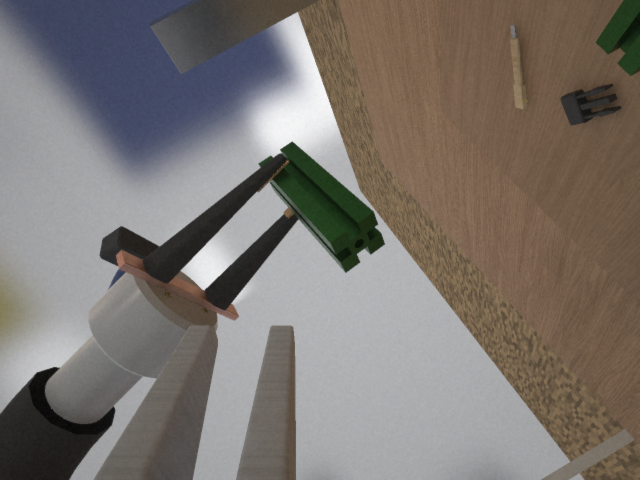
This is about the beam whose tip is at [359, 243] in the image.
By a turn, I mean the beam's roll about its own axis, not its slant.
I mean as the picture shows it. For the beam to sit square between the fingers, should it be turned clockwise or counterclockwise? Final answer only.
counterclockwise
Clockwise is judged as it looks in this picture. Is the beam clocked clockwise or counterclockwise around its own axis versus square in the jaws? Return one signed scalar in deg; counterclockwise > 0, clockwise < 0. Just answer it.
-13
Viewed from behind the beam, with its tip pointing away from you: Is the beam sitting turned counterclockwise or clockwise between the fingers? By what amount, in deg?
counterclockwise, 13 deg
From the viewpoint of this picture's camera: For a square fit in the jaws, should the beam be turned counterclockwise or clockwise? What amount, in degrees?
counterclockwise, 13 deg
